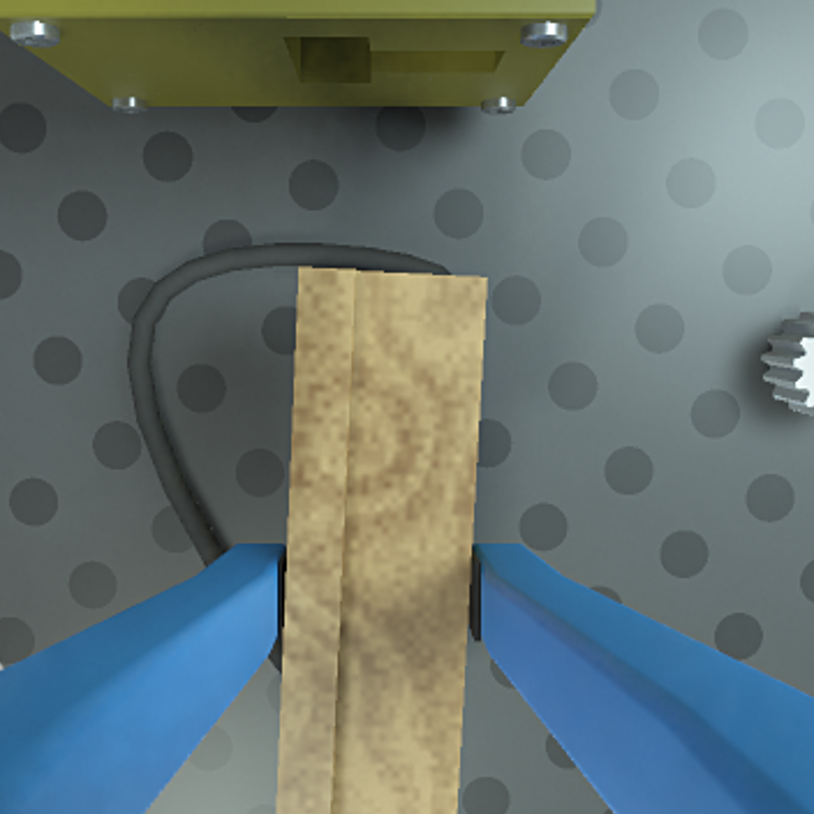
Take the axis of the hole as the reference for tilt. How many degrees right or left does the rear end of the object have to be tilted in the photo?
3° right.
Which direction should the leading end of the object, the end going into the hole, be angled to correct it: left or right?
left
